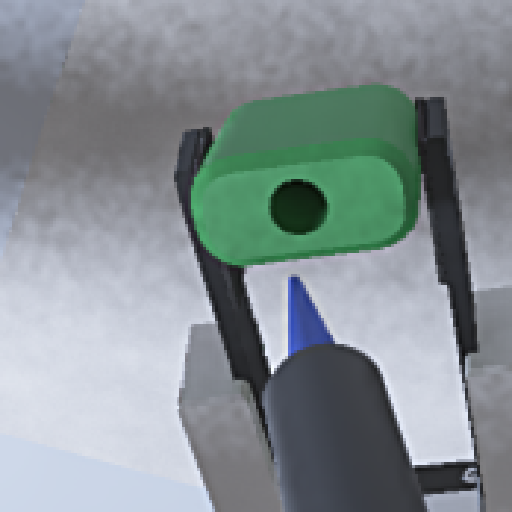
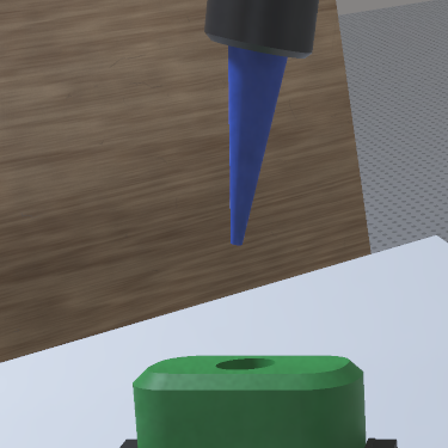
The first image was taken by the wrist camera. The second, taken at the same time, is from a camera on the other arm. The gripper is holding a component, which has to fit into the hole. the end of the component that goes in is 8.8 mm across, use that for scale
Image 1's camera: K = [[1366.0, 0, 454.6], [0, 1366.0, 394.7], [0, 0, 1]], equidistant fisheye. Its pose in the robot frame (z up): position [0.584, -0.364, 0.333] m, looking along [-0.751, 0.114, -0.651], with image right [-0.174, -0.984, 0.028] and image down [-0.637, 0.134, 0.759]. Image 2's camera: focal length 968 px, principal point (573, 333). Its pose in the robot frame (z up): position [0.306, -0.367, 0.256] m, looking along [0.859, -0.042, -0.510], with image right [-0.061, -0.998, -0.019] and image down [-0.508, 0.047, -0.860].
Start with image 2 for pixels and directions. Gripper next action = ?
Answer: Swing the component's rear end 9.1° left and 9.8° away from the camera, pivoting on its tip. Move the component 3.8 mm away from the camera. Then slide it straight in.
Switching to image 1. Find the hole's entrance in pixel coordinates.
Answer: (298, 207)
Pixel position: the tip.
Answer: (294, 280)
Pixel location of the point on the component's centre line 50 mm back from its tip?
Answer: (347, 482)
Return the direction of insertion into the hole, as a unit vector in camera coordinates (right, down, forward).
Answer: [0.00, -0.48, 0.88]
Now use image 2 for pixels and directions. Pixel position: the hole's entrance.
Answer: (245, 363)
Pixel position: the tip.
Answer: (236, 243)
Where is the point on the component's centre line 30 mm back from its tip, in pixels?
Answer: (258, 52)
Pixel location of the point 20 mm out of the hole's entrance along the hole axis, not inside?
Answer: (238, 244)
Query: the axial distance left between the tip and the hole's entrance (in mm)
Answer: 20.4 mm
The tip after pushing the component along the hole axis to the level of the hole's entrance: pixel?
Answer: (244, 368)
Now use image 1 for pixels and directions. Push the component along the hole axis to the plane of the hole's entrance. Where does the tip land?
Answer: (307, 228)
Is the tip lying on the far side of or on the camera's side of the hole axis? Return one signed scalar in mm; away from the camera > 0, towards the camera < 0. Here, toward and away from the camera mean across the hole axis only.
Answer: 3.0
